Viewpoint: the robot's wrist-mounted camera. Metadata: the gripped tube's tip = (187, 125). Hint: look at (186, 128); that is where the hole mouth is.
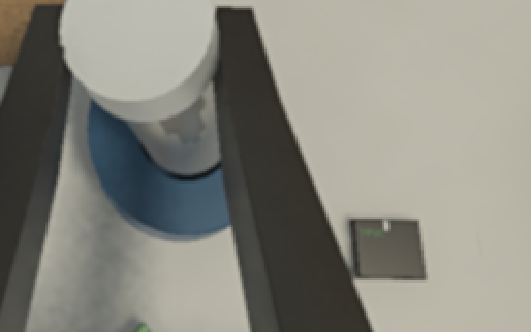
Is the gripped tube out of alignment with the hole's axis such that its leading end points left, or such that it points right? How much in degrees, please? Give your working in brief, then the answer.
Leading end at (187, 125)
50 mm back along its center line: (160, 71)
If it were straight, that would be at (199, 87)
The difference has a component of 38.7 px left
At about 4.28 px/mm, that's 38.7 / 4.28 = 9.0 mm
Its top leans asin(9.0 / 50) = 10° that way, so its leading end points right
Answer: 10° right
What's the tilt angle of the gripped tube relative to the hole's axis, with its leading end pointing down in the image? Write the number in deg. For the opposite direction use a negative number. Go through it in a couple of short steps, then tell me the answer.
Leading end at (187, 125)
50 mm back along its center line: (160, 71)
If it were straight, that would be at (199, 87)
The difference has a component of 16.9 px up in the image
At about 4.41 px/mm, that's 16.9 / 4.41 = 3.8 mm
Its top leans asin(3.8 / 50) = 4° that way, so its leading end points down in the image
Answer: 4
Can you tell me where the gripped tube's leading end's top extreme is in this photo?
(187, 84)
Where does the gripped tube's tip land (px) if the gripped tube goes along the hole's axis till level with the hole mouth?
(186, 130)
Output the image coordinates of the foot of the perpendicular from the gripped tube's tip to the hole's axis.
(188, 123)
